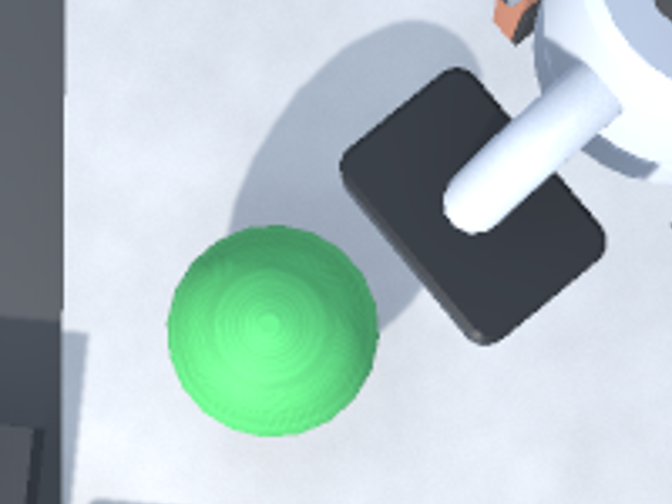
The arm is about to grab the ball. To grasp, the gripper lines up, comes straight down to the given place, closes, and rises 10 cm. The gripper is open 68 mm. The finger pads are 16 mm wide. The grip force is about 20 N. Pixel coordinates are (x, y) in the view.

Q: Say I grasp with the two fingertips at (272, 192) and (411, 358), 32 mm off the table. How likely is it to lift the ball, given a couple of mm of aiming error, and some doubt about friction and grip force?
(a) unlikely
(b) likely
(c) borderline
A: c
